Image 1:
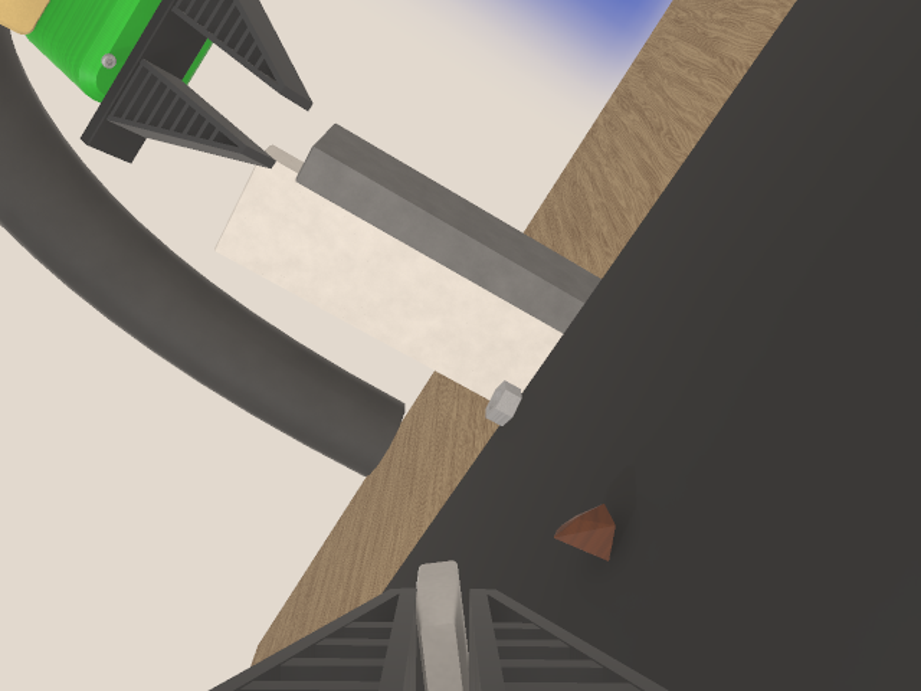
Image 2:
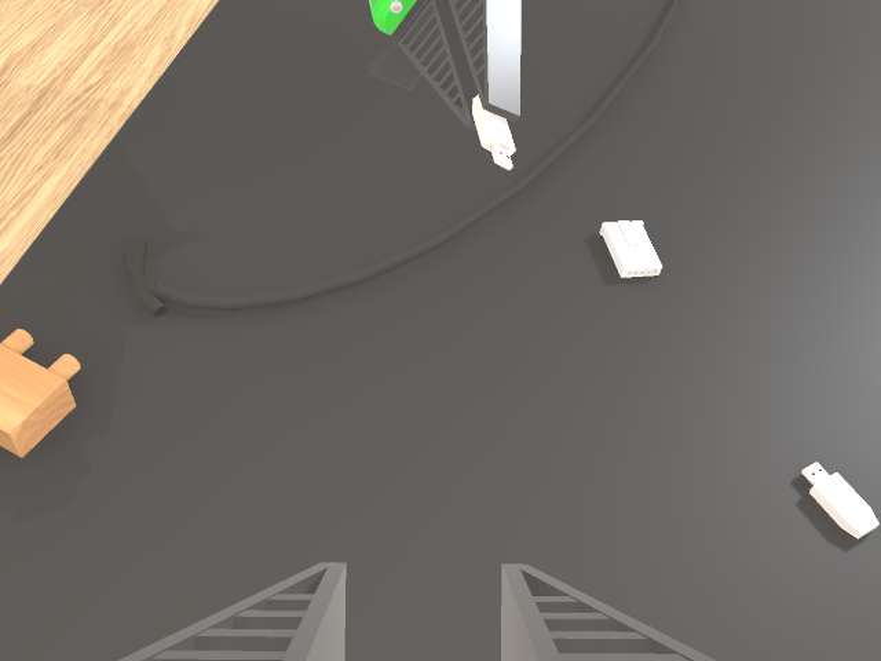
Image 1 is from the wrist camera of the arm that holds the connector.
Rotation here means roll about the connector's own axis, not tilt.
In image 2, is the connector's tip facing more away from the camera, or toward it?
toward
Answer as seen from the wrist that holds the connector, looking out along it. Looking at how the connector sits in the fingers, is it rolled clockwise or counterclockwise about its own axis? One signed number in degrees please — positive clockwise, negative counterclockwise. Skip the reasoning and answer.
-8
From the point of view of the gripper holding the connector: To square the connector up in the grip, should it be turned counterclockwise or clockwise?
clockwise
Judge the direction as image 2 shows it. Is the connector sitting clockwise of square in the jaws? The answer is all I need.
yes
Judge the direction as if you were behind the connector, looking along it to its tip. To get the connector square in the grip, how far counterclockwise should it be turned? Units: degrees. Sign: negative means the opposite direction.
-8
